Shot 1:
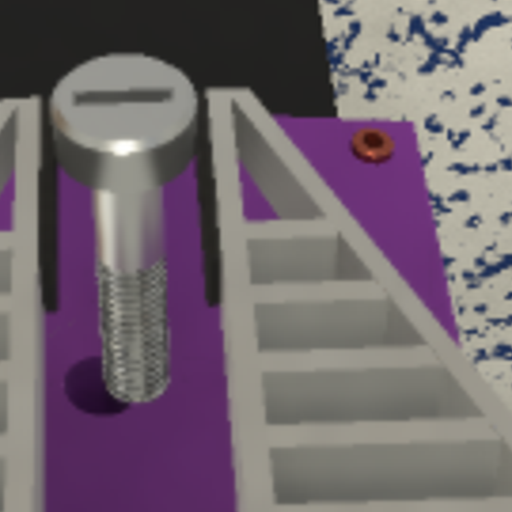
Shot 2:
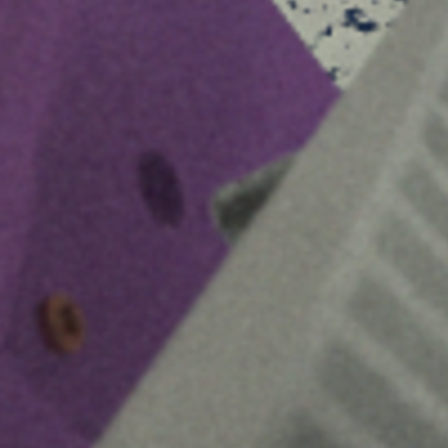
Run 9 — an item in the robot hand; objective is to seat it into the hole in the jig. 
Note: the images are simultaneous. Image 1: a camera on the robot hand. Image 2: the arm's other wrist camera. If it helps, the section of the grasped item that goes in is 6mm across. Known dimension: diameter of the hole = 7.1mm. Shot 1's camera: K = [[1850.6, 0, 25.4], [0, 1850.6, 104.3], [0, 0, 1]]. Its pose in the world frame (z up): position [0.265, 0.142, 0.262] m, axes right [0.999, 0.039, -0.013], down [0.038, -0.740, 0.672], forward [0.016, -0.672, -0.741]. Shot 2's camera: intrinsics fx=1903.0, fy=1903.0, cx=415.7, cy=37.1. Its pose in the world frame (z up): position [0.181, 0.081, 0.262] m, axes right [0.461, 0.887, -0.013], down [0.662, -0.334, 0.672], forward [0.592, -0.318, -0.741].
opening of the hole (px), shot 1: (101, 385)
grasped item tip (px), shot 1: (137, 379)
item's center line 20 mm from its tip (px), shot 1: (129, 225)
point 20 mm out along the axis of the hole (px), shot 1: (116, 238)
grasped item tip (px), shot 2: (231, 221)
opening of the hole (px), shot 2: (160, 188)
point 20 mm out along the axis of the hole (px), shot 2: (367, 113)
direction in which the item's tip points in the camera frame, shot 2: [-0.83, 0.40, 0.38]
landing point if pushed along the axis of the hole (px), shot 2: (173, 241)
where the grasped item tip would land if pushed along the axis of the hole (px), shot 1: (132, 419)

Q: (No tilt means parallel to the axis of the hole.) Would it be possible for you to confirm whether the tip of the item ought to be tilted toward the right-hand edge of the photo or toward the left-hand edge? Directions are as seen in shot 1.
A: It ought to be tilted toward the left-hand edge.

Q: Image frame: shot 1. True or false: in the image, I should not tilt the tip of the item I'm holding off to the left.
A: False

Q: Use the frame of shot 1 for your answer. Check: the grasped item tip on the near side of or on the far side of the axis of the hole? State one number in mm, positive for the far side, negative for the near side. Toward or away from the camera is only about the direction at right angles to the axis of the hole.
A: -3

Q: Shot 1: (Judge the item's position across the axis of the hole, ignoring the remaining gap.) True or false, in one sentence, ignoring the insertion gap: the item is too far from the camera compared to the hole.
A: False, it is not too far from the camera.

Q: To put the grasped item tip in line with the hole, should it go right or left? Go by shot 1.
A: left

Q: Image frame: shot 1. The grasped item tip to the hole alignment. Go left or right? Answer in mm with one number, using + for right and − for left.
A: -3
